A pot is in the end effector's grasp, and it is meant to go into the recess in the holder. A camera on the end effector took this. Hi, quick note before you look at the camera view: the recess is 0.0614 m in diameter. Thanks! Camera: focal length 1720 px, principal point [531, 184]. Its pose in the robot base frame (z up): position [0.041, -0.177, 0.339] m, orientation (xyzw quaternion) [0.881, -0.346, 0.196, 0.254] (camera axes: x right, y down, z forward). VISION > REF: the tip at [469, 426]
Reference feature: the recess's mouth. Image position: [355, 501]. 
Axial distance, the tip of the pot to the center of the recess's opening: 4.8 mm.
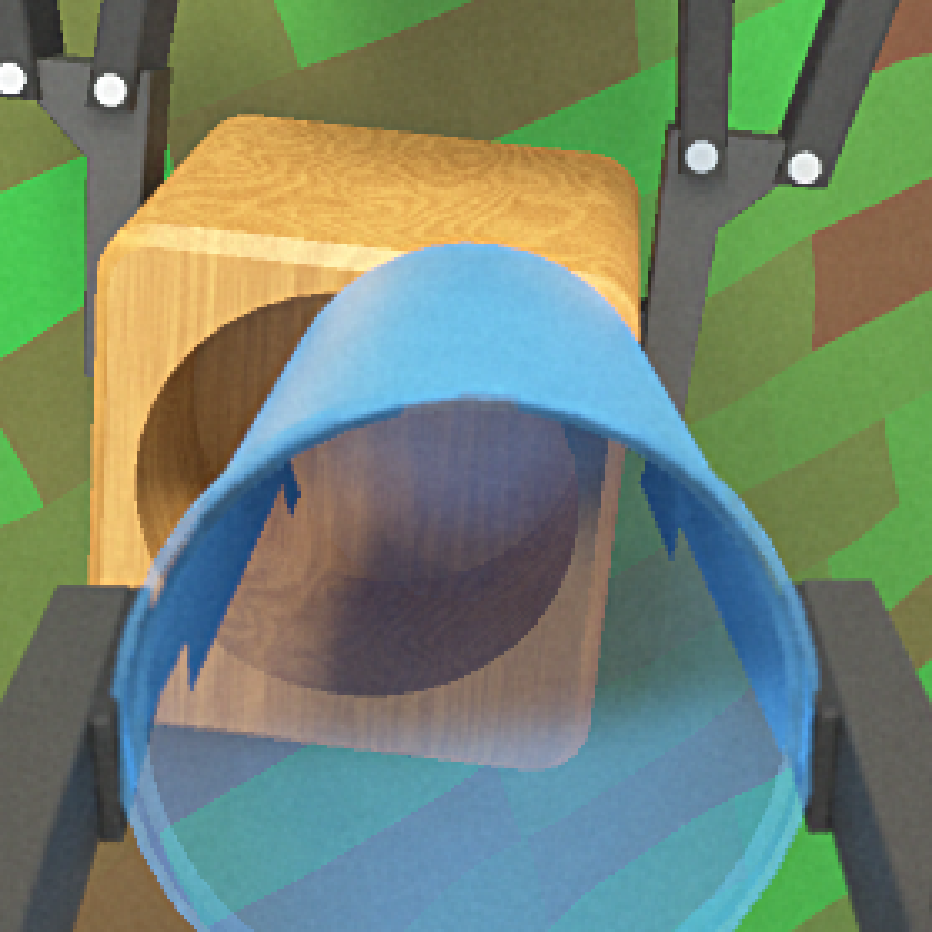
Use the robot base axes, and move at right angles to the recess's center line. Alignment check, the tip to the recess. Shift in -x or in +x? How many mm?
-x, 19.5 mm
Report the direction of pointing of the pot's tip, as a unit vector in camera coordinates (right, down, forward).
[-0.03, -0.18, 0.98]
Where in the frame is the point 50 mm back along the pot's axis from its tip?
[468, 583]
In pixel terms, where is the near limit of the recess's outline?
[410, 301]
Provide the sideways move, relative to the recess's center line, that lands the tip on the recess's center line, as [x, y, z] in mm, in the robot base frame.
[-19.5, -2.9, -8.4]
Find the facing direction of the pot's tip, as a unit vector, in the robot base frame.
[0.27, -0.44, -0.86]
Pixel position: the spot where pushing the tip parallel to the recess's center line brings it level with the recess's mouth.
[472, 411]
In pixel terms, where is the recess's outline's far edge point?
[303, 687]
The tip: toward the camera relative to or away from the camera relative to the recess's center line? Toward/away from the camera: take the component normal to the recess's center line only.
Toward
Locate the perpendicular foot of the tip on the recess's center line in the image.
[349, 518]
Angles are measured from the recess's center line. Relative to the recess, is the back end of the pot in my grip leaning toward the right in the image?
Yes
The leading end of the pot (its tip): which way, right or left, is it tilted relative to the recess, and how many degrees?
Left, 3.6°
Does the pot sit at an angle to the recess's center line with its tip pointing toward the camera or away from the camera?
Away
